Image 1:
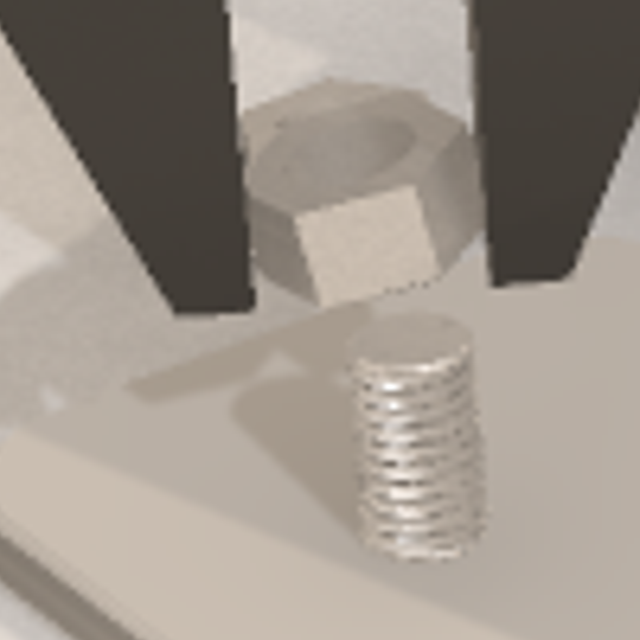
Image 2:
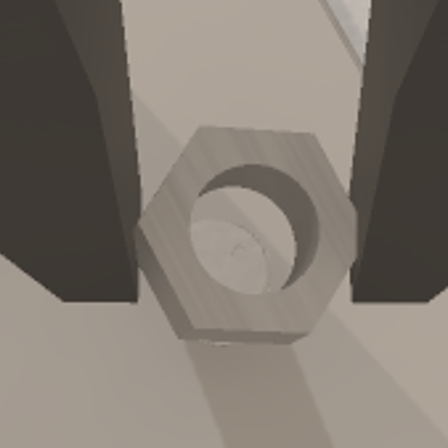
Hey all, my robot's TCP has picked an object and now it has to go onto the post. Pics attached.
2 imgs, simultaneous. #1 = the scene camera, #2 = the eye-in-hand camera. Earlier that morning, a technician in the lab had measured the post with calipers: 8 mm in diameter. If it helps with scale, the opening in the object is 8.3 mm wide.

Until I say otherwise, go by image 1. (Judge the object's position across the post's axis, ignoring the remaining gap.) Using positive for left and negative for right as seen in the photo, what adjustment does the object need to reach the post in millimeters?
-1.4 mm

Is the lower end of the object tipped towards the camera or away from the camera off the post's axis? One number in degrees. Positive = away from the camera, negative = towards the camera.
0.1

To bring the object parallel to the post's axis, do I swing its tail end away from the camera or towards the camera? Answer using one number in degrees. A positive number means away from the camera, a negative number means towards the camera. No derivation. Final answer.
0.1

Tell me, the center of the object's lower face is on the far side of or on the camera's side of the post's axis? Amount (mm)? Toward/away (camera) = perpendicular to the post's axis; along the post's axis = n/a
0.5 mm to the camera's side

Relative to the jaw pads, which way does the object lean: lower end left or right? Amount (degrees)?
11.0 degrees right
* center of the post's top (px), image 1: (409,339)
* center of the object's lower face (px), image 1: (379,248)
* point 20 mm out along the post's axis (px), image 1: (385,46)
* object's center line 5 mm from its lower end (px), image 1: (357,178)
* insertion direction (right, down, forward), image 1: [0.04, 0.91, 0.42]
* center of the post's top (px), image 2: (215,271)
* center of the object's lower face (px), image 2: (235,247)
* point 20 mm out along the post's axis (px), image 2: (209,215)
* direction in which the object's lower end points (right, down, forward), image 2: [-0.19, 0.13, 0.97]
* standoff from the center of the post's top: 6.7 mm
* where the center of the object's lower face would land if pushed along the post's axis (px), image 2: (235,264)
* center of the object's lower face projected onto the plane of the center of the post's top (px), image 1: (387,345)

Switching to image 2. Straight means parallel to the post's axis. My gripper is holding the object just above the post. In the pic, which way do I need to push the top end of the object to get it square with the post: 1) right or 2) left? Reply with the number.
2

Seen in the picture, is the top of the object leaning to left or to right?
right

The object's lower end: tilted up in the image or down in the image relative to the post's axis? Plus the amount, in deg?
0.2 degrees up

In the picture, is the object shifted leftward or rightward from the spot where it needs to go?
It's shifted rightward.
